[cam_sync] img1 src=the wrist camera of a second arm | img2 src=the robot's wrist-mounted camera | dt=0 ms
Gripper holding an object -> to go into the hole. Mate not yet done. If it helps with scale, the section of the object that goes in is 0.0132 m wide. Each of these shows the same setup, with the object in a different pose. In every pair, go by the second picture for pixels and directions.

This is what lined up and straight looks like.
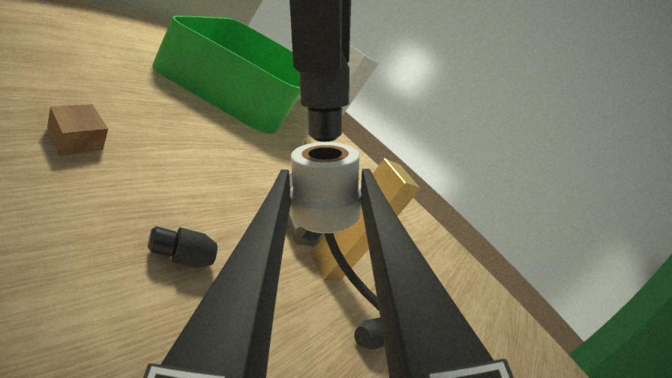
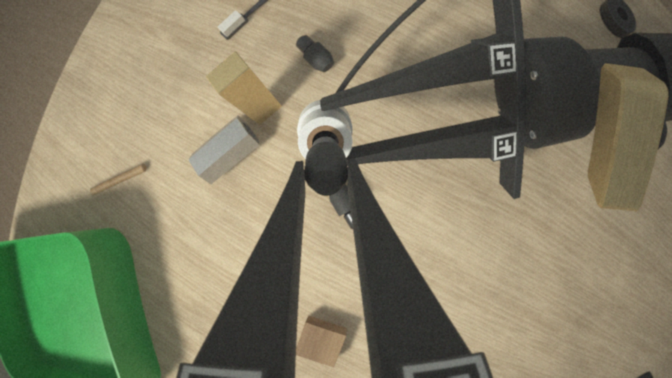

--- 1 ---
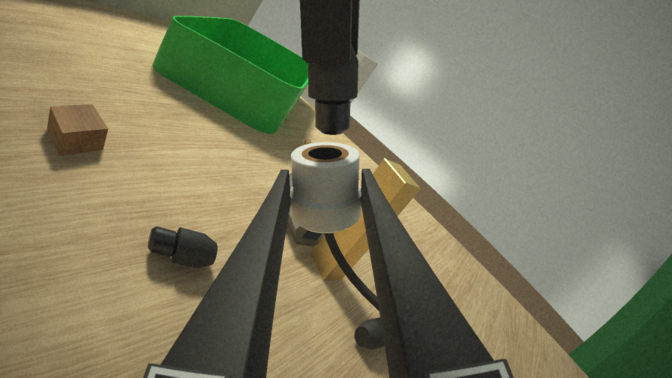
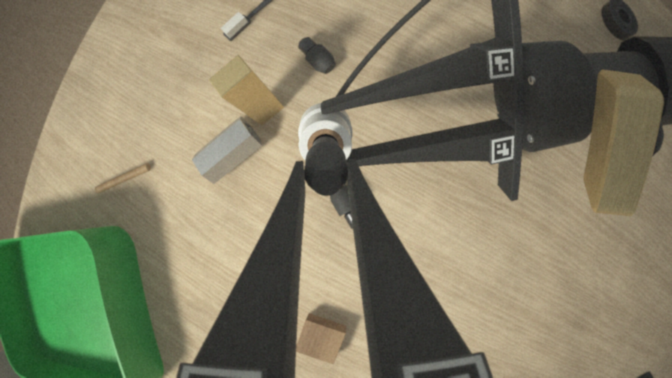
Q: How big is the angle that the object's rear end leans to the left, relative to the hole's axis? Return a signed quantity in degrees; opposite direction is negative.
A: -1

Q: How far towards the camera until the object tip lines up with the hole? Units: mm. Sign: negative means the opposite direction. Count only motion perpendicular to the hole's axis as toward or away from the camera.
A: -3

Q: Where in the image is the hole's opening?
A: (325, 145)

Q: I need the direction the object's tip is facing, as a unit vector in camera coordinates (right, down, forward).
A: [-0.04, -0.51, 0.86]

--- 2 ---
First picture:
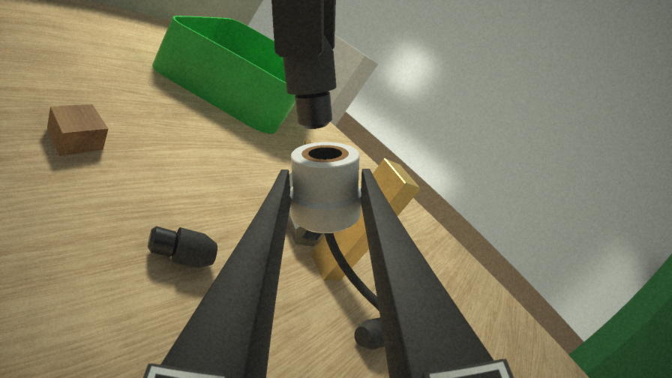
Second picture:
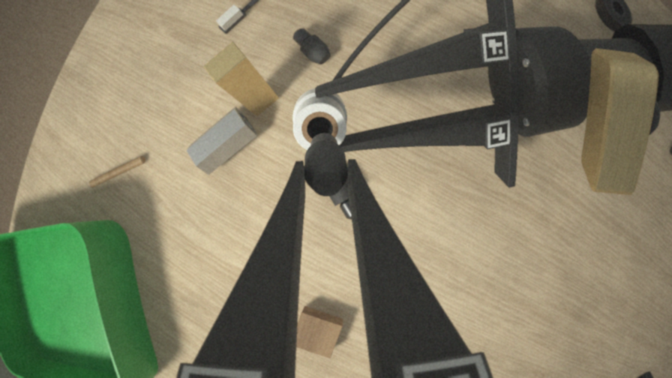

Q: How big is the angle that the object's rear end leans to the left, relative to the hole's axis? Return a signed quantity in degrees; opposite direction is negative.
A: -1

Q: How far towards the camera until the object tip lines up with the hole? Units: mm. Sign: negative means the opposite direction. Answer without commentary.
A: 3

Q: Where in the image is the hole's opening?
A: (319, 129)

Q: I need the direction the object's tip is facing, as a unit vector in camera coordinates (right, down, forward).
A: [-0.06, -0.58, 0.81]

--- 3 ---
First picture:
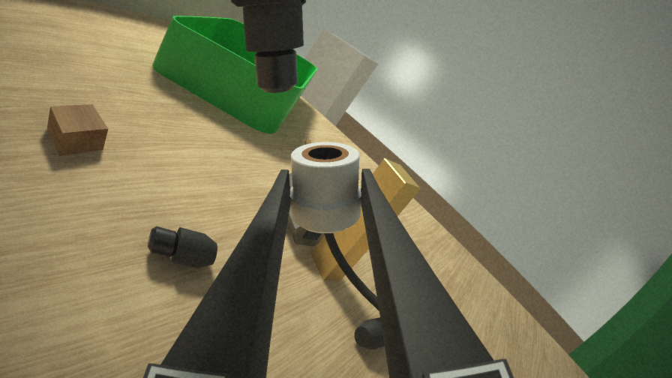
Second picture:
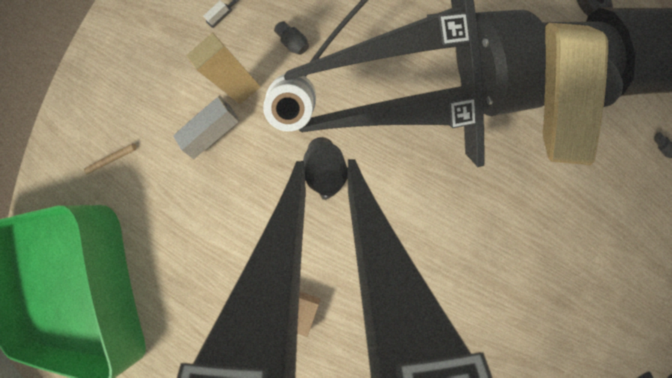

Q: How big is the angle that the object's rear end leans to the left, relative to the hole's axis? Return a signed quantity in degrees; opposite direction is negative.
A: -5

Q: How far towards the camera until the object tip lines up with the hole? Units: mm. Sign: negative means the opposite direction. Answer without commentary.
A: 8

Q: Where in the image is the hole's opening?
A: (287, 108)

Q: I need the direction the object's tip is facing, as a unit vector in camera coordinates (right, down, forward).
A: [-0.13, -0.51, 0.85]
